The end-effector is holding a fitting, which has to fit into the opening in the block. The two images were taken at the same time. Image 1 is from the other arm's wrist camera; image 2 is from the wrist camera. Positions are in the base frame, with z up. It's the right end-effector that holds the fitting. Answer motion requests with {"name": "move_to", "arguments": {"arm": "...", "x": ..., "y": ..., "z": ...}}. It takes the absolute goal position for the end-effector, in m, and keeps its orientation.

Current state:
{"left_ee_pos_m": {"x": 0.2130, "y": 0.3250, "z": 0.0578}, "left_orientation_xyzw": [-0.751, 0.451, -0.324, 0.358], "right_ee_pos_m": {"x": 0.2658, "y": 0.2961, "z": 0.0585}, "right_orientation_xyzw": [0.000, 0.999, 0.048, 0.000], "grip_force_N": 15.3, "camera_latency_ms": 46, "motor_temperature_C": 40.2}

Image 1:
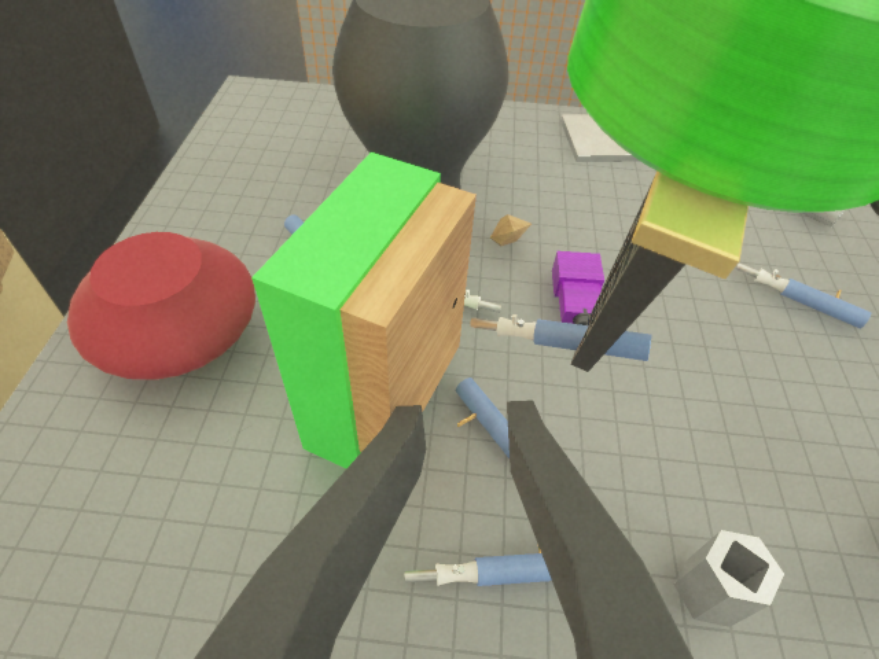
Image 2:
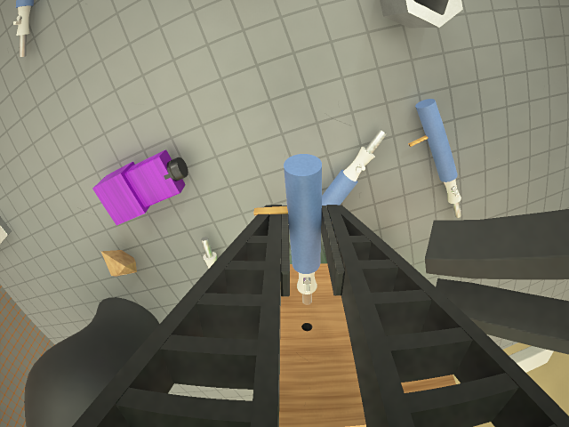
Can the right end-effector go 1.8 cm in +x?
{"name": "move_to", "arguments": {"arm": "right", "x": 0.2838, "y": 0.2961, "z": 0.0585}}
